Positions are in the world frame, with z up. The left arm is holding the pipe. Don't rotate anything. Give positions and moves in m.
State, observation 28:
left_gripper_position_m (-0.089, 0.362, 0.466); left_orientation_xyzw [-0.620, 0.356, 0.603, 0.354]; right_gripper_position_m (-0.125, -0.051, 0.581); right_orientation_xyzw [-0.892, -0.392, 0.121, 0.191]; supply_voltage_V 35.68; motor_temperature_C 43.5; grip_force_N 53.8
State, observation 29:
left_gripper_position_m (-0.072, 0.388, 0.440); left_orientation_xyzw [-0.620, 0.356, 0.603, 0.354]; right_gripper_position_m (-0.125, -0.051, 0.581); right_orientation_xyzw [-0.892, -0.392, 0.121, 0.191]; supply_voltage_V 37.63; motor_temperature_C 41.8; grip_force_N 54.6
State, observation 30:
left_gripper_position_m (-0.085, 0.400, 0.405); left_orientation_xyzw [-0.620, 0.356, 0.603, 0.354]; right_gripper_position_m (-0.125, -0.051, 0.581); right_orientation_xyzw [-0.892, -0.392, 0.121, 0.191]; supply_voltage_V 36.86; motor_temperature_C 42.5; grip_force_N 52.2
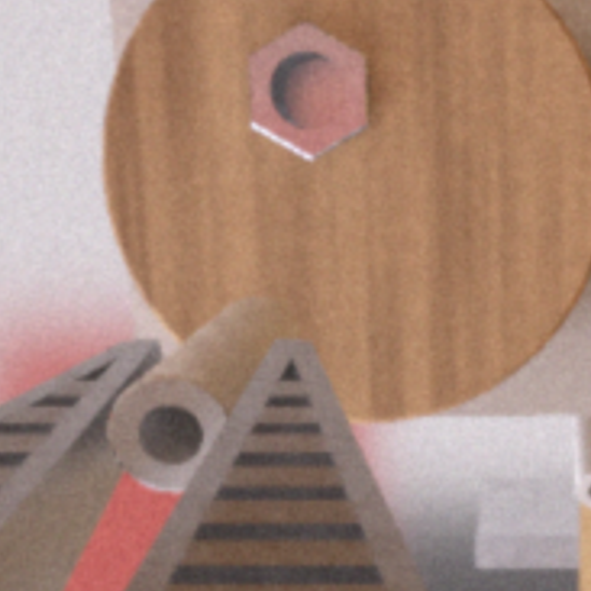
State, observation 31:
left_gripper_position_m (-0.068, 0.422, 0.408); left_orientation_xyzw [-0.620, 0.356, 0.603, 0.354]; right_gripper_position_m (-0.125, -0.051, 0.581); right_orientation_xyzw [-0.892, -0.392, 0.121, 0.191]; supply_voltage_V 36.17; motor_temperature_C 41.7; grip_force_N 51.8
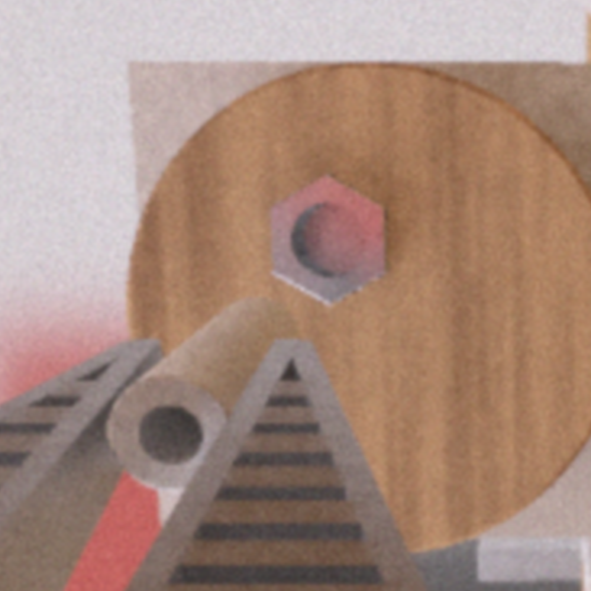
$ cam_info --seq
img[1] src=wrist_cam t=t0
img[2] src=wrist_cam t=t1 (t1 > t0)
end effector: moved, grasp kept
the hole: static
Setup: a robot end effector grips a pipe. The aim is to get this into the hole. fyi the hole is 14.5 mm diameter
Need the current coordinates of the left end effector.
(-0.068, 0.422, 0.408)

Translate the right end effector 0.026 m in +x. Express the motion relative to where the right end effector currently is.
(0.026, 0.000, 0.000)

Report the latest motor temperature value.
41.7 C
